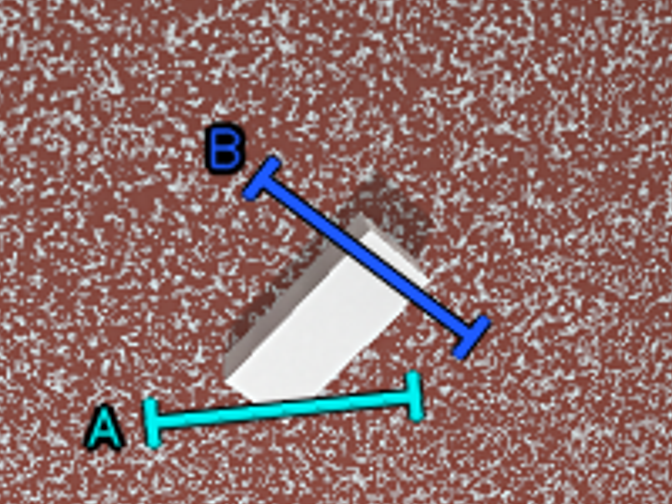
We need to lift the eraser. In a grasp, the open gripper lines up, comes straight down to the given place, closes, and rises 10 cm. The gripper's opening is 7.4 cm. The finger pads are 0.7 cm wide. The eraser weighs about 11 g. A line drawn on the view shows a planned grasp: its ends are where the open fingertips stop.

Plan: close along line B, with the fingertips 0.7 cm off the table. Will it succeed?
Yes.
